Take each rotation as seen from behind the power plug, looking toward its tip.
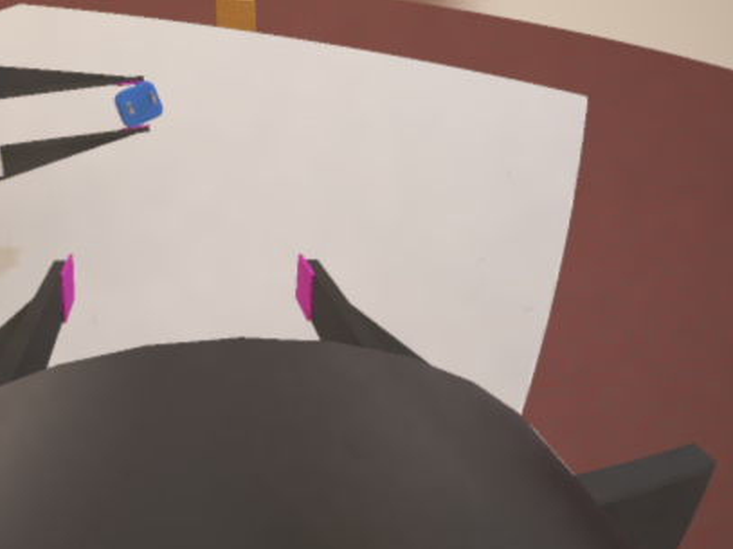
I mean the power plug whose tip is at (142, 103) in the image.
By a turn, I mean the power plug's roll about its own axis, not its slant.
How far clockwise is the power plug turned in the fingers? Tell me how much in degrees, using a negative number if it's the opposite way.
16

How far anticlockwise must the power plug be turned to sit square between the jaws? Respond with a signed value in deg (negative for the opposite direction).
16
